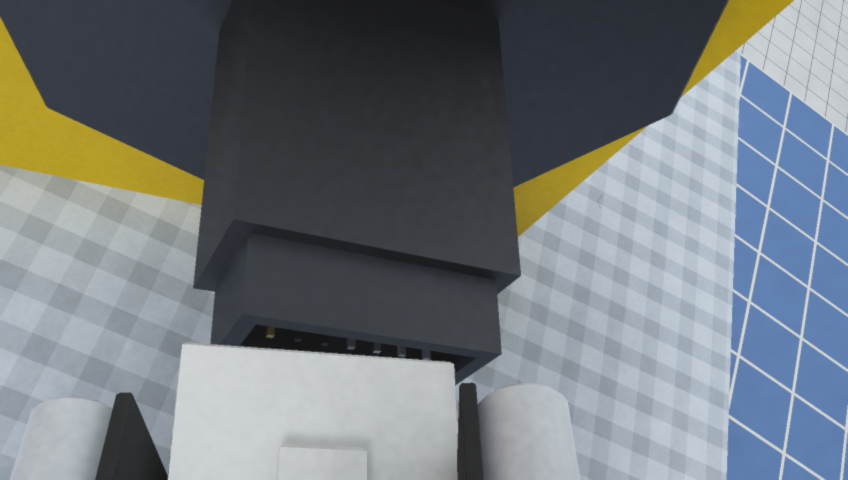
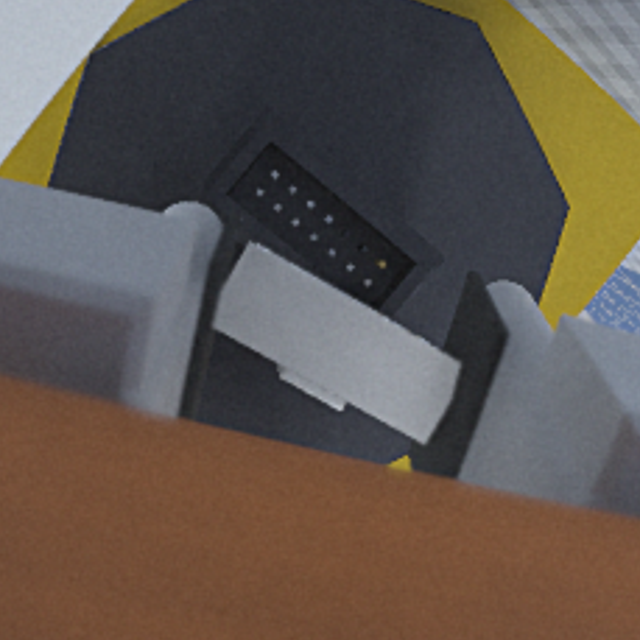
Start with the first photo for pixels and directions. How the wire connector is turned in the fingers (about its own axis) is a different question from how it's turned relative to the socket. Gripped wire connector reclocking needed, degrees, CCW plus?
+16°
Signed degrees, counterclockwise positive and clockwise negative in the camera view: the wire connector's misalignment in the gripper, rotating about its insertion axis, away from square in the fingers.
-16°
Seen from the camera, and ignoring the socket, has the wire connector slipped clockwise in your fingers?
Yes
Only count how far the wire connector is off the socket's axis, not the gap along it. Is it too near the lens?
Yes
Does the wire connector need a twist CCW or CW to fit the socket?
It needs a 10° twist CW.
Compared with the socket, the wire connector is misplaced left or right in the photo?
Left
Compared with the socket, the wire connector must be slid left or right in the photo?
Right
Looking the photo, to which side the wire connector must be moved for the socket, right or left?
Right
